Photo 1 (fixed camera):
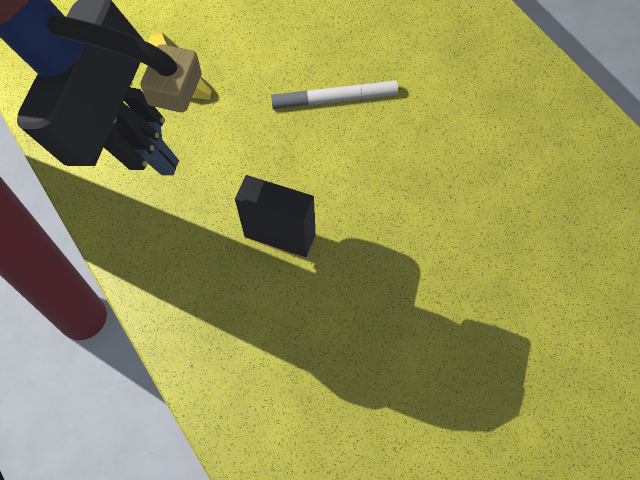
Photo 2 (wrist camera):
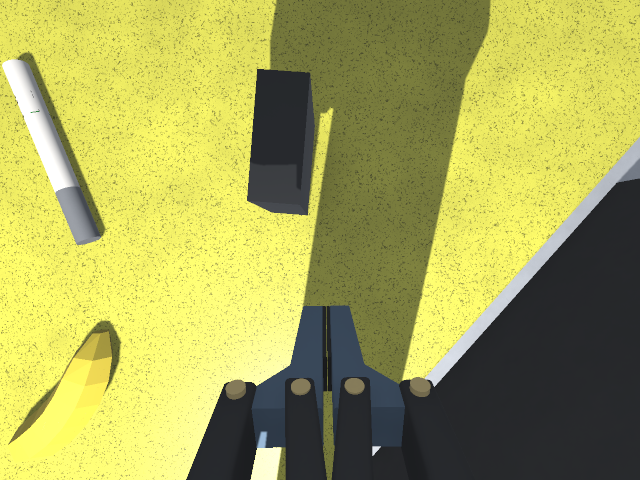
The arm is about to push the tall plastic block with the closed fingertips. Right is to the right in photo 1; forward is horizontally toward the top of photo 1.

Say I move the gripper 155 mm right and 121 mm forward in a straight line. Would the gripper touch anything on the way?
No
